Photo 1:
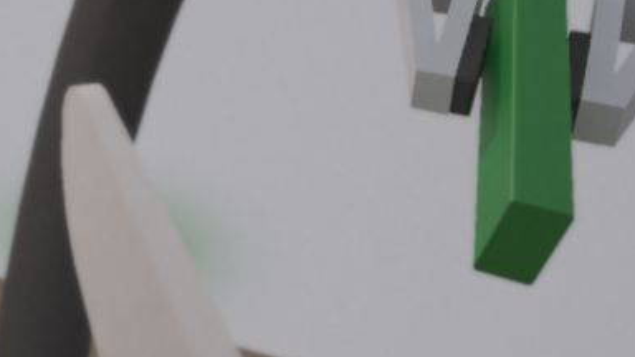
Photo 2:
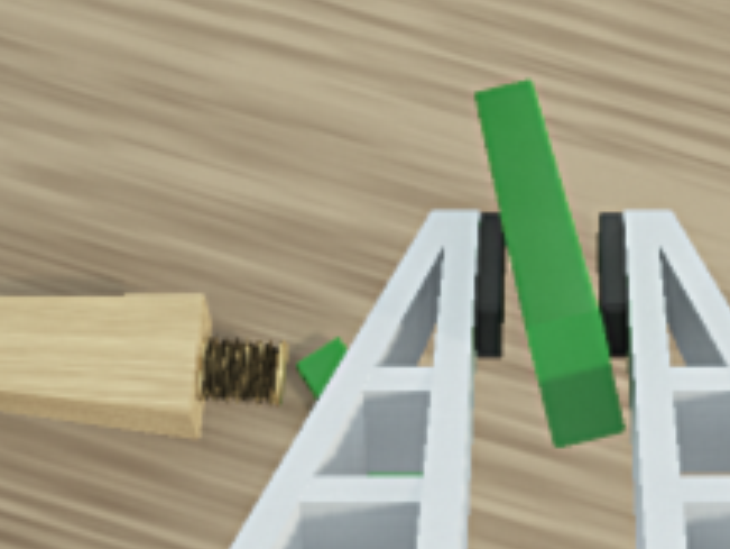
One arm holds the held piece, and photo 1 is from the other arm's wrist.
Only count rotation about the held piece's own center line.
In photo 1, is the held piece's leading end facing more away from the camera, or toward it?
Toward

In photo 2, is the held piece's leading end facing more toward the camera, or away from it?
Away

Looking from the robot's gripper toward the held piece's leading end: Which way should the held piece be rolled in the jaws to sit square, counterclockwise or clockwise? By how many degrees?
11 degrees clockwise

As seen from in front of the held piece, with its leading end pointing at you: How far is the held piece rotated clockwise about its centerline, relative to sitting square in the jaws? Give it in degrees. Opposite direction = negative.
11

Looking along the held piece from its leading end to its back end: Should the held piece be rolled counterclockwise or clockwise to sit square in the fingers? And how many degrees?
11 degrees counterclockwise

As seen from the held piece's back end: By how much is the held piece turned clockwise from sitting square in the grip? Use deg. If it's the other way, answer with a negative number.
-11
